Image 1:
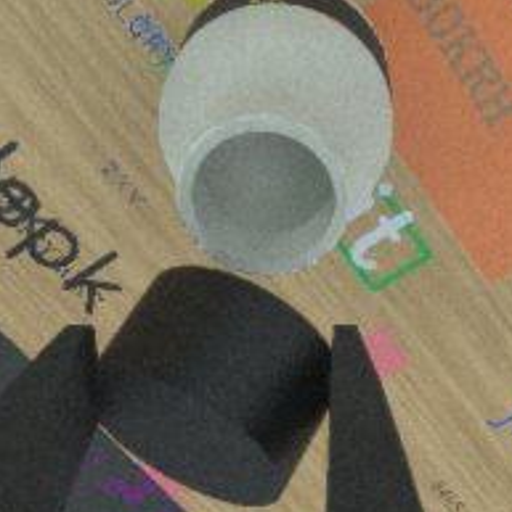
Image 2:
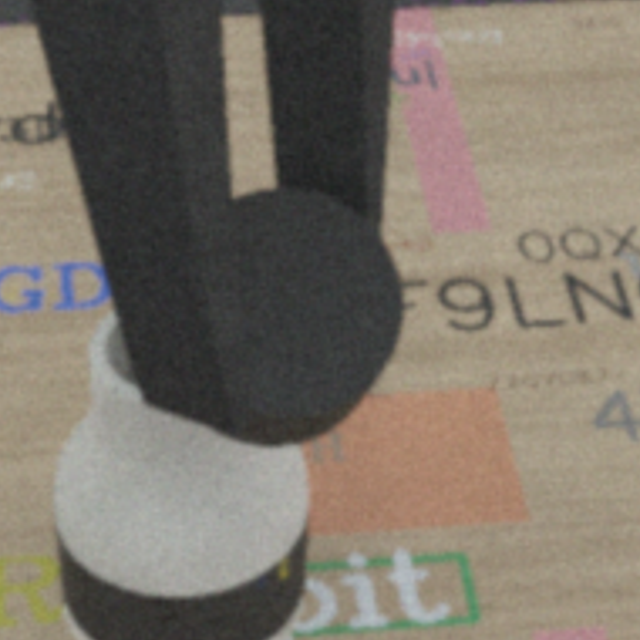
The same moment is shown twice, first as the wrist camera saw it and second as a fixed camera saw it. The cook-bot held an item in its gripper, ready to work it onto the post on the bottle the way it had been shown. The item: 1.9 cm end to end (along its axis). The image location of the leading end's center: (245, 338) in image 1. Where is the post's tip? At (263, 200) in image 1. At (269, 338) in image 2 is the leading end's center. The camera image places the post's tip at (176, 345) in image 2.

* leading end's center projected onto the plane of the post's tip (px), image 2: (269, 395)
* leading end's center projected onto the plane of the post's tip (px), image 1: (251, 302)
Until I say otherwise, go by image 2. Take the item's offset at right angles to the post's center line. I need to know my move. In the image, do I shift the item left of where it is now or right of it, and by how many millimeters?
Left of it, 13.2 mm
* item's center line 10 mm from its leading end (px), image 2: (278, 318)
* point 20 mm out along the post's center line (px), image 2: (173, 238)
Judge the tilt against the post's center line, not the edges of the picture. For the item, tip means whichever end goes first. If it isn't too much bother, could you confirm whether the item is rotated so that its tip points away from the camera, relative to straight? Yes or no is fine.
Yes
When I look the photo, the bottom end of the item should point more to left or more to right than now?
right
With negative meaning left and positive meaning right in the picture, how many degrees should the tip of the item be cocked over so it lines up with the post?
6°
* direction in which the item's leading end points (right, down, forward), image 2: [-0.16, 0.31, 0.94]
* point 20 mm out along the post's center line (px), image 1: (252, 264)
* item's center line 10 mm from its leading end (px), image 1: (212, 392)
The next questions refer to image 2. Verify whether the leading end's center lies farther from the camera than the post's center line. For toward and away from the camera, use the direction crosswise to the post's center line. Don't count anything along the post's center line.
no
